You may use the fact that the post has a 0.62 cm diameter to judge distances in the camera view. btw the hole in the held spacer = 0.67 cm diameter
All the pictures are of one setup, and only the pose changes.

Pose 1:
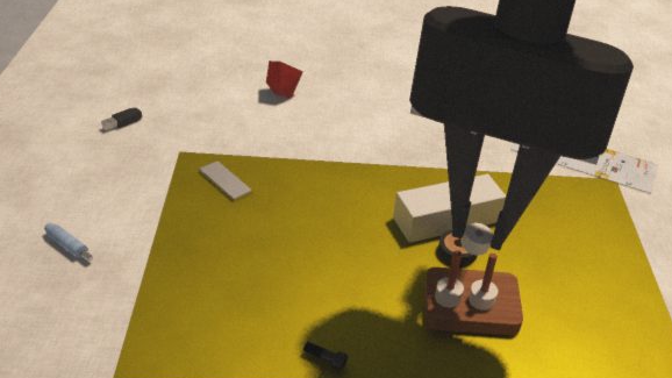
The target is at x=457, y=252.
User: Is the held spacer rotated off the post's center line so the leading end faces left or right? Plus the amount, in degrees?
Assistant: Left, 5°

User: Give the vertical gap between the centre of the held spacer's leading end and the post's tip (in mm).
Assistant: 10.3 mm

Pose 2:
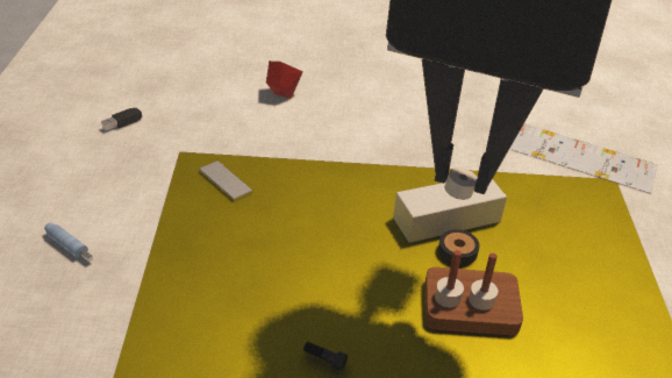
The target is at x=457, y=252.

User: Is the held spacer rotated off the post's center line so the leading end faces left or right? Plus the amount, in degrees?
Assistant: Left, 7°

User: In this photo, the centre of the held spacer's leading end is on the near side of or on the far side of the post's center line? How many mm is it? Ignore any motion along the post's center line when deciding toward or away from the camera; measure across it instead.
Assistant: Far side, 8.7 mm

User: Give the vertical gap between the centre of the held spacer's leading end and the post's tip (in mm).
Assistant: 49.8 mm

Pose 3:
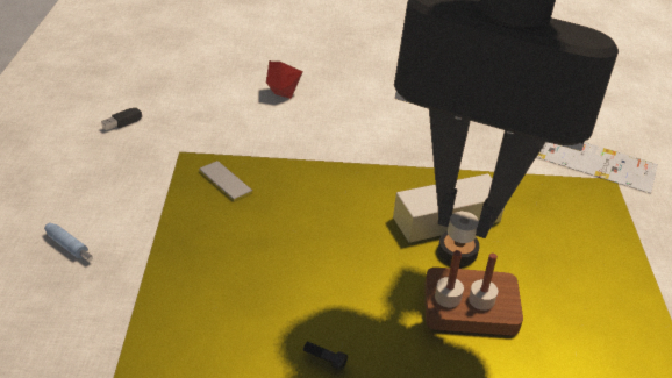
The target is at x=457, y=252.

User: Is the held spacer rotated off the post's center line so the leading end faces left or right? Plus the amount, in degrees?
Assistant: 0°

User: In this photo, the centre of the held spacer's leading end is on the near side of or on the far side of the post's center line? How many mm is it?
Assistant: 0.0 mm

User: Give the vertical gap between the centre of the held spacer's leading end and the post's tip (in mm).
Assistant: 18.8 mm

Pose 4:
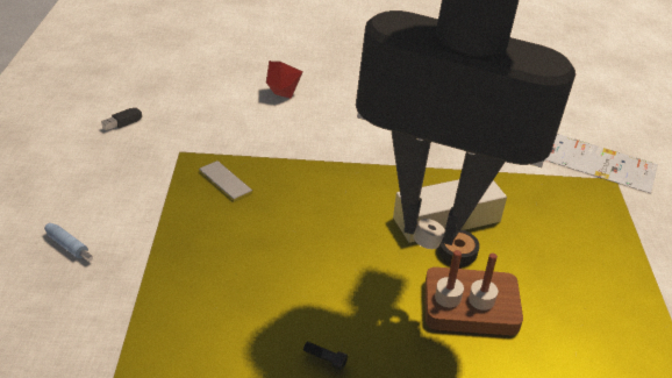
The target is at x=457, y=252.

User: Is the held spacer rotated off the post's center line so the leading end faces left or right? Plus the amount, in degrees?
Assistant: Left, 13°

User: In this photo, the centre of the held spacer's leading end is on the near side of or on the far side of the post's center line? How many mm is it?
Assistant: Far side, 3.1 mm

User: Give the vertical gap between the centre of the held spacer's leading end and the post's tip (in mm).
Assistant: 2.9 mm

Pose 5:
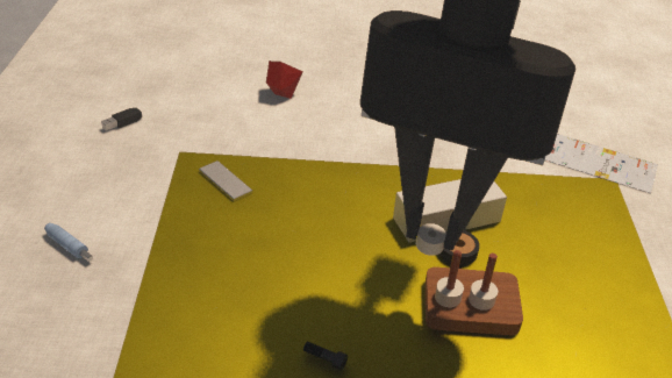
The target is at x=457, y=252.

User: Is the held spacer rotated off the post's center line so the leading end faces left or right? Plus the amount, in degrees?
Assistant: Left, 2°

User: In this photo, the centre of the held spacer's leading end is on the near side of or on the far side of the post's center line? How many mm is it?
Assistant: Far side, 0.9 mm

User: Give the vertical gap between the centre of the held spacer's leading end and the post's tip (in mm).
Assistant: 0.8 mm

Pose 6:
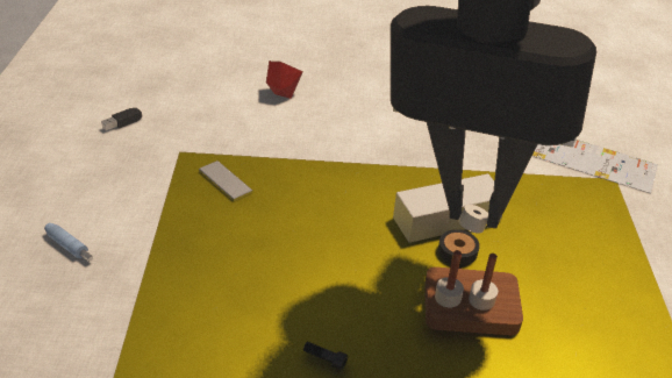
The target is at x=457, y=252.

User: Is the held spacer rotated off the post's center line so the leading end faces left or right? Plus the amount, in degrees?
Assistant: Left, 12°

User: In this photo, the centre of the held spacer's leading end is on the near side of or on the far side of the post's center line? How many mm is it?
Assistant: Far side, 28.9 mm

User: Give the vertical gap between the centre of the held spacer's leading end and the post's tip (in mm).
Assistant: 3.5 mm

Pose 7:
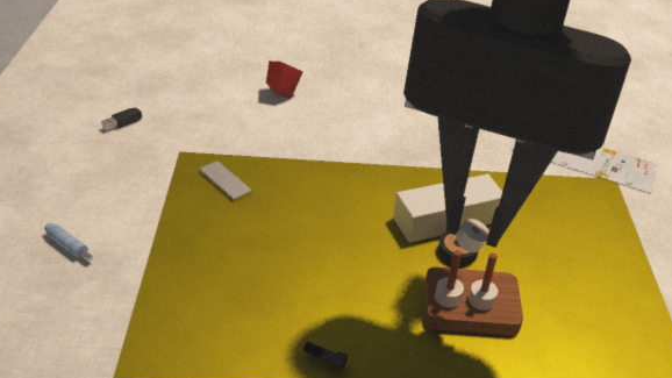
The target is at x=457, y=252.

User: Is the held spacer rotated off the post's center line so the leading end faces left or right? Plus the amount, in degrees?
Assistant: Left, 17°

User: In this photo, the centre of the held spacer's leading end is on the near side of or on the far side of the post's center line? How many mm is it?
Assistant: Near side, 5.7 mm

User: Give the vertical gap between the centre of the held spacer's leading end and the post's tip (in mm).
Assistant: 18.4 mm
